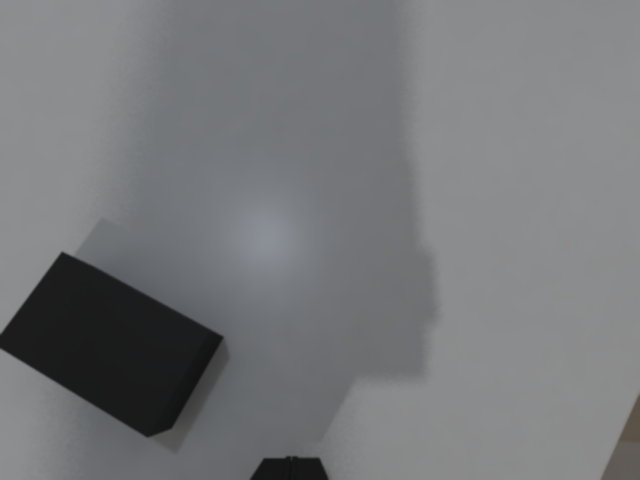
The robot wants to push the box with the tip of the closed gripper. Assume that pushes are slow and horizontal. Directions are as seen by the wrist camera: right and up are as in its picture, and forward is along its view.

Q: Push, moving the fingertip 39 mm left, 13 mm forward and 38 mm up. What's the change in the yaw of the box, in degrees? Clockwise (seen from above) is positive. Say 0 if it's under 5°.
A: -14
